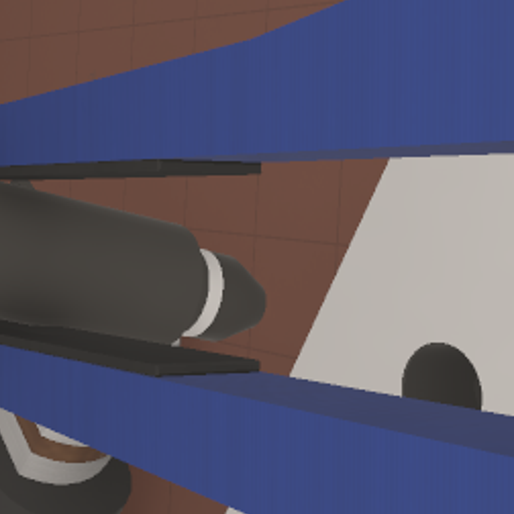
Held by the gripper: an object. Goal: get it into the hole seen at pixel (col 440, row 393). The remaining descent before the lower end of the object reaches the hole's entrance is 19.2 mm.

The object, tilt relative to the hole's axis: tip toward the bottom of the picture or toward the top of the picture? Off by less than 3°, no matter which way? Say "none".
down
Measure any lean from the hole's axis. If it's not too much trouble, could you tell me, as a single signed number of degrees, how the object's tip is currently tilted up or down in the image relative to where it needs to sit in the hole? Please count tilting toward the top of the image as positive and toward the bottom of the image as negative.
-10°
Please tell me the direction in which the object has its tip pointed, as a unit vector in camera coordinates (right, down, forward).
[0.89, 0.21, 0.40]
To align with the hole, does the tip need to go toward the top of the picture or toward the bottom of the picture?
down
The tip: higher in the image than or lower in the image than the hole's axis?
higher
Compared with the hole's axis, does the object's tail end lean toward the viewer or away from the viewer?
away
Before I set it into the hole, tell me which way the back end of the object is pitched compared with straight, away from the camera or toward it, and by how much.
Away from the camera by 2°
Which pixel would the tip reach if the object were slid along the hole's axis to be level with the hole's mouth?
[384, 304]
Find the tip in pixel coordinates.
[250, 305]
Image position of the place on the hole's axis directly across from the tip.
[302, 399]
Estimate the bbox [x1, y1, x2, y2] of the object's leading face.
[236, 282, 266, 328]
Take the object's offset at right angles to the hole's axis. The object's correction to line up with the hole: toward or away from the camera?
Toward
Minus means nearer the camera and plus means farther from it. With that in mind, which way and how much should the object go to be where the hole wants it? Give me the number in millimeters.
-7 mm
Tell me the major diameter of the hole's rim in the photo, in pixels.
99 px
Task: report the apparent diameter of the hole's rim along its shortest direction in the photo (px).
76 px
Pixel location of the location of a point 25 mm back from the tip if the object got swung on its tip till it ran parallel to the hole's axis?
[50, 305]
